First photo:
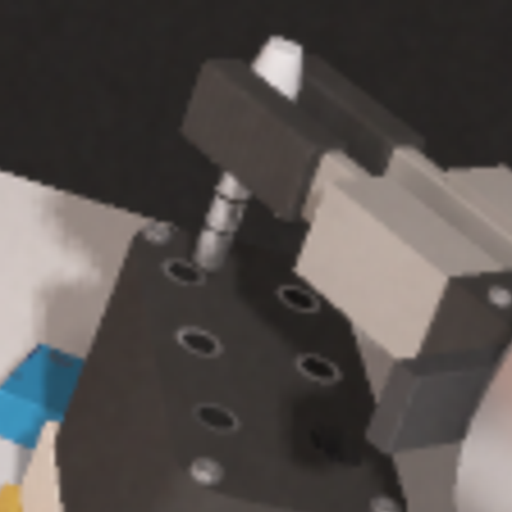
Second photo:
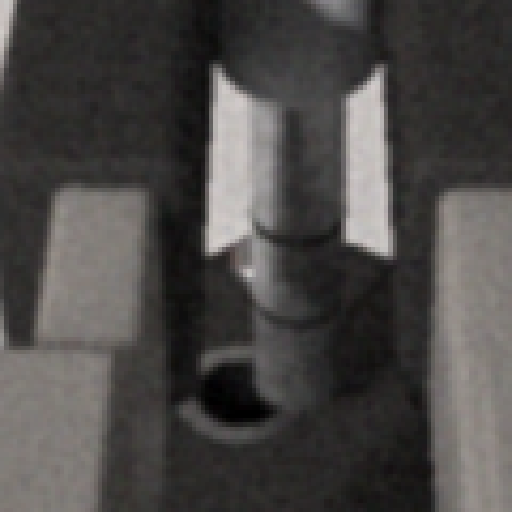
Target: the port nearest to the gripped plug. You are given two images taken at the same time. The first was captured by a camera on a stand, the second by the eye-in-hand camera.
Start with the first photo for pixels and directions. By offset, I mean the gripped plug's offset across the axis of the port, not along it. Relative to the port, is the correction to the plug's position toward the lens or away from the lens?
Toward the lens
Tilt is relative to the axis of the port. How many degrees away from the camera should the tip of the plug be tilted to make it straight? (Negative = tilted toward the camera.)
1.7°
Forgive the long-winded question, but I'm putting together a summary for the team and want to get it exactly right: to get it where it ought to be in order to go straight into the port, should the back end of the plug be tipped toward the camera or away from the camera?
Toward
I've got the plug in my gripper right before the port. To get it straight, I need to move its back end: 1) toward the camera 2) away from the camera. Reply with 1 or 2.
1
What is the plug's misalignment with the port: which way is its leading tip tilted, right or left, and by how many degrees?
Right, 2.0 degrees
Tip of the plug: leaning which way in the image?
Right
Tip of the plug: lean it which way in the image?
Left
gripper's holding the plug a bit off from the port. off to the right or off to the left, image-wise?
to the right
